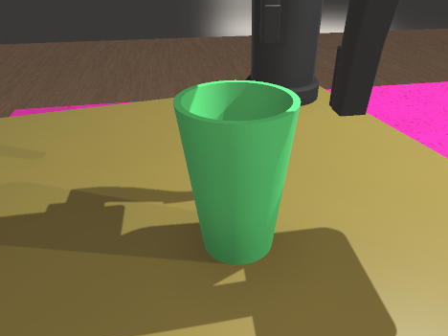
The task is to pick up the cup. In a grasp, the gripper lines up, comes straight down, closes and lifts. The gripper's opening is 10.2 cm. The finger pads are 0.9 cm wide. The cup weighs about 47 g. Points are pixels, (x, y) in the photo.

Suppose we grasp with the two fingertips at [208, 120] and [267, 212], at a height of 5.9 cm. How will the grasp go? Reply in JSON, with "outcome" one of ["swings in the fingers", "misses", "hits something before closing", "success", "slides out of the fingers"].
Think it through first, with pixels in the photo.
Way in: clear.
The fingers overlap it by 3.0 cm from their tips.
Width at the pads: 5.7 cm
Once gripped, the pads press on it about 5° from head-on.
Weight: about 47 g
Center of mass: [237, 180], 0.3 cm horizontally from the middle of where it's gripped
The pads can hold that.
Answer: {"outcome": "success"}
